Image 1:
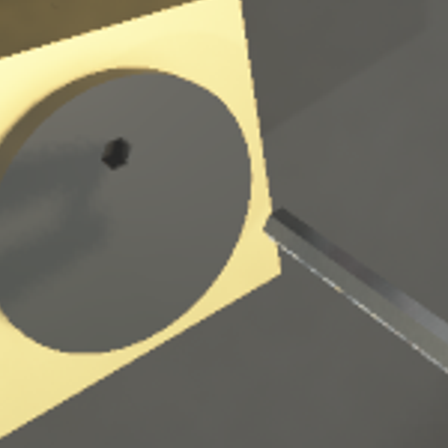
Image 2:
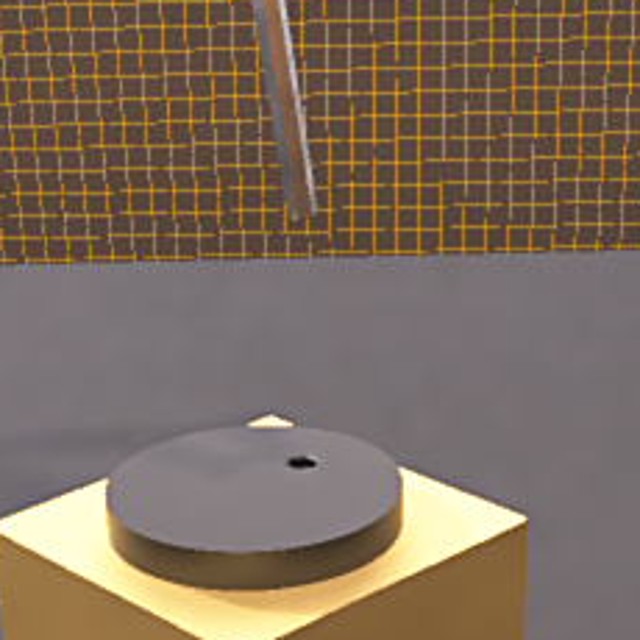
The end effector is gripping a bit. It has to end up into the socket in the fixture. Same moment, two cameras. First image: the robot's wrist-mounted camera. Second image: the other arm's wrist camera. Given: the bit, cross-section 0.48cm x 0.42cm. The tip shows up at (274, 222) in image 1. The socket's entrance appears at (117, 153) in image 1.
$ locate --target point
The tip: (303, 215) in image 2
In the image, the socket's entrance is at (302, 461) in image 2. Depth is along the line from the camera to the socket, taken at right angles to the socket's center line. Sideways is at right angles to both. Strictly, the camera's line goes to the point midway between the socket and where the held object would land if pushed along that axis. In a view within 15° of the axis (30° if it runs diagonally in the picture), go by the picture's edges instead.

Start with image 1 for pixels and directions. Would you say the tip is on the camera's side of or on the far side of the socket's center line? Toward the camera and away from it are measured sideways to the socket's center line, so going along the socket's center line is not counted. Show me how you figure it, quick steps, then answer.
Image 1: tip at (274, 222), socket at (117, 153)
Image 2: tip at (303, 215), socket at (302, 461)
Let g be the gap along the axis, d the offset away from image 1's camera, and s the offset downward in image 1
s ≈ -1.7 mm
In image 1 it looks 24.0 mm out along the axis: 0.52 g + 0.86 d + 0.01 s = 24.0
In image 2 it looks 38.7 mm out along the axis: 0.91 g - 0.4 d + 0.03 s = 38.7
Solving: g = 43.3 mm, d = 1.7 mm
Final answer: far side
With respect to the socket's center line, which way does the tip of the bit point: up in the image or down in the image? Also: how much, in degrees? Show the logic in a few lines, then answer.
Tip at (274, 222)
30 mm back along its center line: (426, 332)
If it were straight, that would be at (422, 297)
The difference has a component of 29.6 px down in the image
At about 8.8 px/mm, that's 29.6 / 8.8 = 3.4 mm
Its rear end leans asin(3.4 / 30) = 7° that way, so its tip points up in the image
Final answer: 7° up
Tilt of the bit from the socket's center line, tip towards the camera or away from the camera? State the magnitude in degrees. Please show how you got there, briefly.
If it were straight, the bit would be seen about 42° from end-on
It's seen about 50° from end-on
Its rear end leans 50 - 42 = 8° away from the camera, so its tip points towards the camera
Final answer: 8° towards
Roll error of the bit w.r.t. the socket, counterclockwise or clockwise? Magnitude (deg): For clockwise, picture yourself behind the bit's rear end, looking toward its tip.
Hard to tell from this view: probably between 11° clockwise and 19° counterclockwise. I'd look again from closer, or from another side.
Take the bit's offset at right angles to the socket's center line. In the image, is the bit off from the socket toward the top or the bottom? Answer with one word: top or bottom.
top
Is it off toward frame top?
Yes
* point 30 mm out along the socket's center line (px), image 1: (209, 202)
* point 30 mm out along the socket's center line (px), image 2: (296, 292)
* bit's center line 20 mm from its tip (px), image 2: (283, 92)
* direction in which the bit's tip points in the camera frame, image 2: [0.16, 0.75, 0.64]
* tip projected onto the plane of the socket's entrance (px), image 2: (311, 466)
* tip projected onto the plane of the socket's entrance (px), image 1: (131, 149)
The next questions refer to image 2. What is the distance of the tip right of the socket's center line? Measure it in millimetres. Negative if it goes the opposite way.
1.6
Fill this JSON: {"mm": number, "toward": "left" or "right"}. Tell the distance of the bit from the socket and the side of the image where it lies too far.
{"mm": 1.6, "toward": "right"}
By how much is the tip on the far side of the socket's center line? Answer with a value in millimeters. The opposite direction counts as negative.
-2.1
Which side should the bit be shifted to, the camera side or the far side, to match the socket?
The far side, 2.1 mm.
